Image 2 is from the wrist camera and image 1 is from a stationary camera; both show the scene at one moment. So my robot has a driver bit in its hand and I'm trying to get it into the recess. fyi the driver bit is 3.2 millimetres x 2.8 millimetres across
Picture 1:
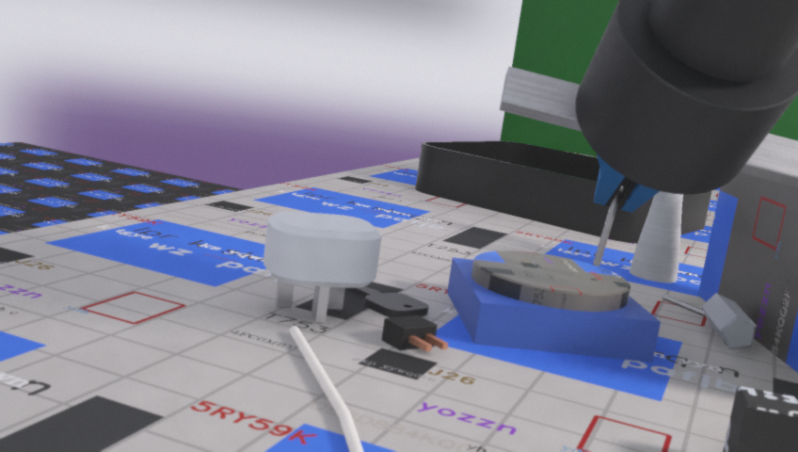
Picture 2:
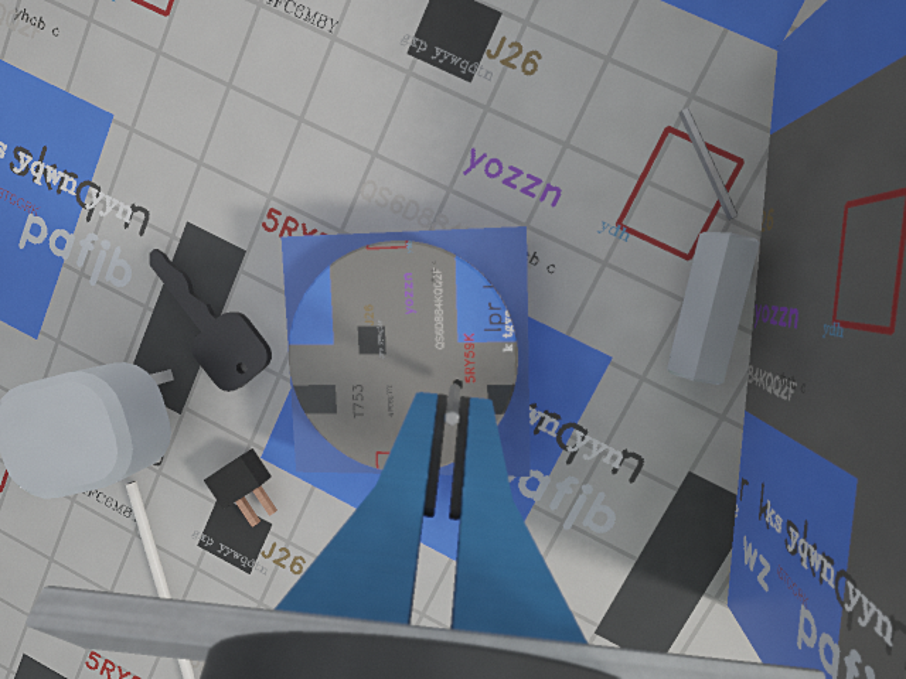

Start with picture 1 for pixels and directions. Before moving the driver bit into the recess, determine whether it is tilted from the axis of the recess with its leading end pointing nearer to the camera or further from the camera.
Nearer
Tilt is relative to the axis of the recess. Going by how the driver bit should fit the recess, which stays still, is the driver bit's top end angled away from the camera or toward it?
The top end is angled 3 degrees away from the camera.
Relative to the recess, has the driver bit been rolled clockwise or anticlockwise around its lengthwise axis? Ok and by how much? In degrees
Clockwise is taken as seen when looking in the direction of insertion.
Can't tell exactly from this view: probably between 12 deg clockwise and 19 deg anticlockwise. I'd look again from closer, or from another side.
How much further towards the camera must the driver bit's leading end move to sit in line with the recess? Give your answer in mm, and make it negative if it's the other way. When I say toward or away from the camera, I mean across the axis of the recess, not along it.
0.0
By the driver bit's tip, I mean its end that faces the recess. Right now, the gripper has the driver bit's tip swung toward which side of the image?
Left
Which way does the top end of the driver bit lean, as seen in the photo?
Right
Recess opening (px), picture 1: x=593, y=279
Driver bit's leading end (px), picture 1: x=596, y=265
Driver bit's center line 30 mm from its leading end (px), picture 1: x=615, y=198
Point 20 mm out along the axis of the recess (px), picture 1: x=601, y=234
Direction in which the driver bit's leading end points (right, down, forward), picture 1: [-0.25, 0.96, 0.16]
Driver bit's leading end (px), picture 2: x=454, y=388
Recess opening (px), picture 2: x=457, y=384
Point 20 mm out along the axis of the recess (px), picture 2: x=447, y=399
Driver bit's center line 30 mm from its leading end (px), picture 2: x=452, y=412
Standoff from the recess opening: 6.2 mm
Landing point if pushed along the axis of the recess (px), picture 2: x=457, y=384
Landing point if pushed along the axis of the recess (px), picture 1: x=593, y=279
